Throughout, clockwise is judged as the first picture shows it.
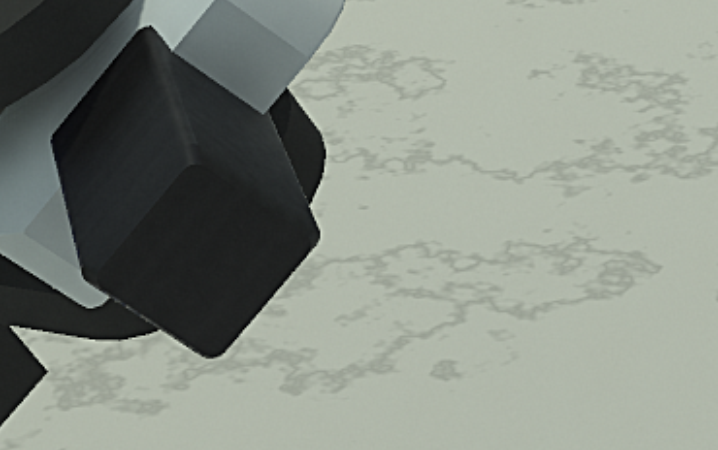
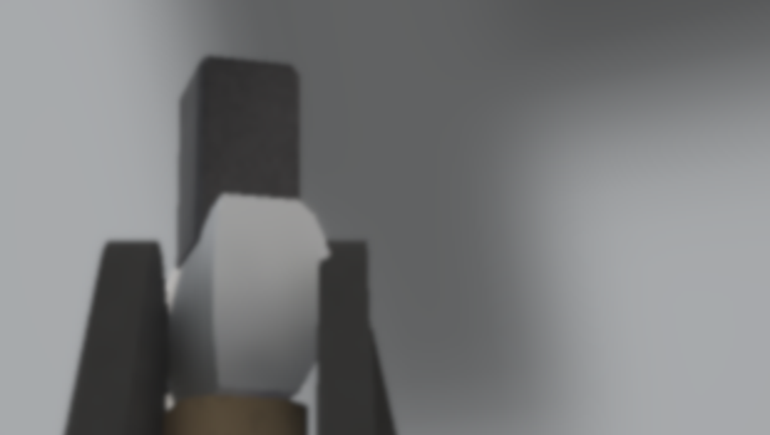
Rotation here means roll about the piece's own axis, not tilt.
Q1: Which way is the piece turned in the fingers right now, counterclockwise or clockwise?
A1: counterclockwise
